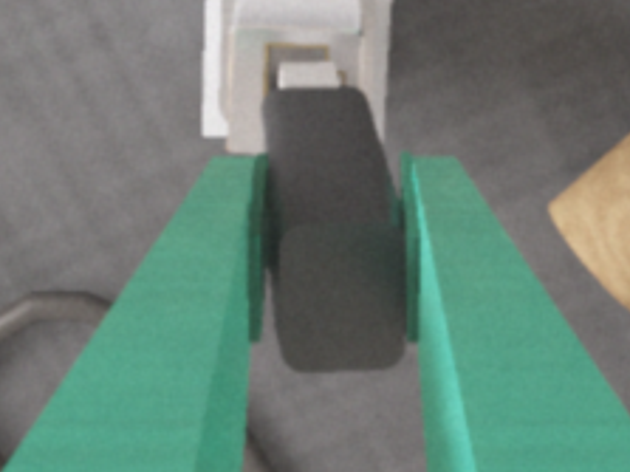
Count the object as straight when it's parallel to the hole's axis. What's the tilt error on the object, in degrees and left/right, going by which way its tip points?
4° left
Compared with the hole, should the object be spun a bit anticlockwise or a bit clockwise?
clockwise
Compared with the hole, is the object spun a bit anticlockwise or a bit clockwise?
anticlockwise
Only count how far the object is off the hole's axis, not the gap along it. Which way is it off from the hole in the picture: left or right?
Right
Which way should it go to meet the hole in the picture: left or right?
Left
